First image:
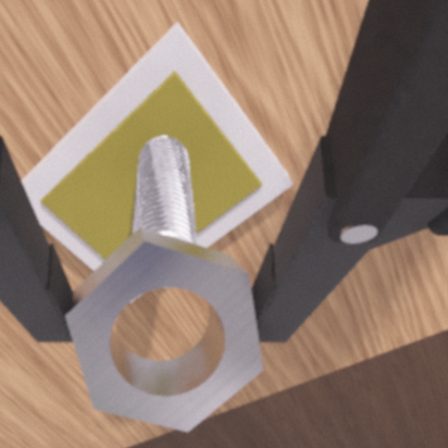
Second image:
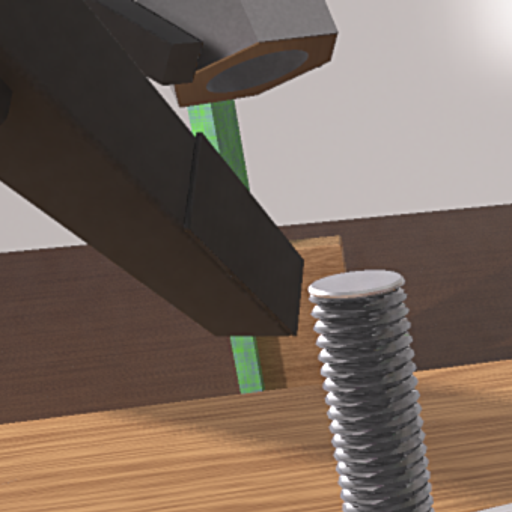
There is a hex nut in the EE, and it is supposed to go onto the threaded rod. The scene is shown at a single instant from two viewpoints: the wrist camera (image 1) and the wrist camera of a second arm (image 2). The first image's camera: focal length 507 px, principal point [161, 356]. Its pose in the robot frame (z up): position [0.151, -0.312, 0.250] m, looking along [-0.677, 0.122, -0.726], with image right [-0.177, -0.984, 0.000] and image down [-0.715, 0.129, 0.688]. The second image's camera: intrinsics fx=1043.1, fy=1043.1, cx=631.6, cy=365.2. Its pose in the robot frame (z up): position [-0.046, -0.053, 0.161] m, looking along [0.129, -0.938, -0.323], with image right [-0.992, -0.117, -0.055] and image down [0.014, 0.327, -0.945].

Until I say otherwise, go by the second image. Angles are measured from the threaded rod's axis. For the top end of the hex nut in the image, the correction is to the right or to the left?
right
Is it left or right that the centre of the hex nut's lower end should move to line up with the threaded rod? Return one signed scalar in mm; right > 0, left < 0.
+15
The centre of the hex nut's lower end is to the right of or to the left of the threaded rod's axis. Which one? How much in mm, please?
15 mm left
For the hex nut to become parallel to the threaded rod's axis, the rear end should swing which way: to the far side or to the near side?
near side
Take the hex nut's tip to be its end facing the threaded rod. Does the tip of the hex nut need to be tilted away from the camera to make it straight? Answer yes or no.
yes
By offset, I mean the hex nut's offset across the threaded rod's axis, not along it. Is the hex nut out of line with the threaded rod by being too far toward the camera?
No
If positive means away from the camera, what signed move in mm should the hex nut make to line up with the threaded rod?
-9 mm
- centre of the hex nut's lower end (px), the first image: [160, 315]
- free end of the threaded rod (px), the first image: [164, 262]
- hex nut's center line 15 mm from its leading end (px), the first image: [165, 335]
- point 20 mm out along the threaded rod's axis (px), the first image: [164, 297]
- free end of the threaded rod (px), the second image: [356, 280]
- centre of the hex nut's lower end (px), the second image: [257, 71]
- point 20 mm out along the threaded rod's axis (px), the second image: [344, 200]
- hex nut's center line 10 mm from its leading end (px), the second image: [240, 31]
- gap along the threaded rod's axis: 51 mm
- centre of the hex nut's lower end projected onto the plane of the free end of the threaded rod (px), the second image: [292, 280]
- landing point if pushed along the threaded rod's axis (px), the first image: [160, 216]
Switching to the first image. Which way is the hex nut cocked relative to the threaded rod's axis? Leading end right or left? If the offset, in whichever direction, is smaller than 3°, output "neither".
left
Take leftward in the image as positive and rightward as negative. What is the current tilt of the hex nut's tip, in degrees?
4.7°
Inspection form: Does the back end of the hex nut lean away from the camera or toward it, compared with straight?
The back end leans 21.2° toward the camera.
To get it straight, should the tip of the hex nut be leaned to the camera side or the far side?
Lean it 21.2° to the camera side.
